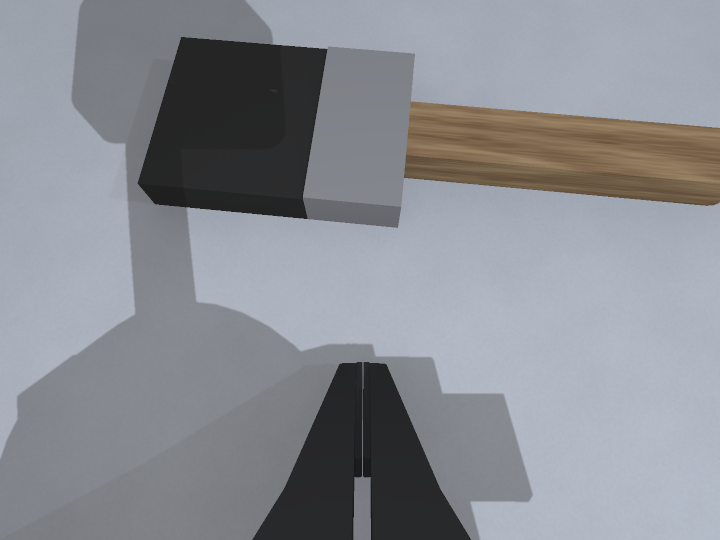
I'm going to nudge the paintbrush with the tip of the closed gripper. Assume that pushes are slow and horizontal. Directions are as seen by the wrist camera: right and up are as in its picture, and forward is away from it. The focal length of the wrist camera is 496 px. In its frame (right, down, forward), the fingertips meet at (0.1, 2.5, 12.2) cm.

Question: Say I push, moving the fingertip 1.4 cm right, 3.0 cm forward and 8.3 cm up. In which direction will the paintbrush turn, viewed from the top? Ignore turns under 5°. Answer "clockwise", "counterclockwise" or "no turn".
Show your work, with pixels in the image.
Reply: The push goes from (362, 370) to (409, 81).
In the image, it goes mostly up.
The center of mass is at (388, 138).
The push's line passes right of the center of mass.
Pushing up, right of the center of mass, turns it counterclockwise.
Answer: counterclockwise
